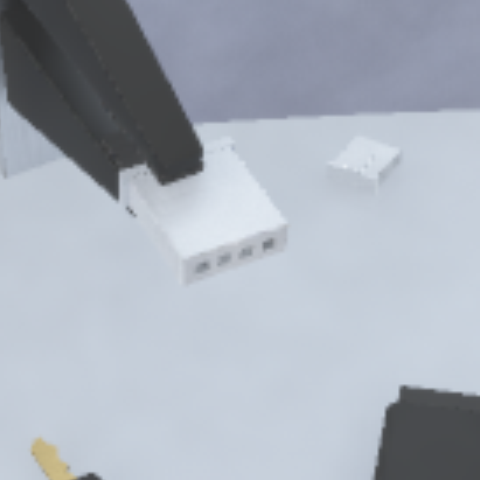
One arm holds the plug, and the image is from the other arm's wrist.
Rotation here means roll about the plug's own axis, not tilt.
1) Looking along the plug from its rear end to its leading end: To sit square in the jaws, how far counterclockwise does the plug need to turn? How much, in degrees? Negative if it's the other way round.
-1.5

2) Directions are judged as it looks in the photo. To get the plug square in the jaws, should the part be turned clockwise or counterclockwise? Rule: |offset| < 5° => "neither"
neither
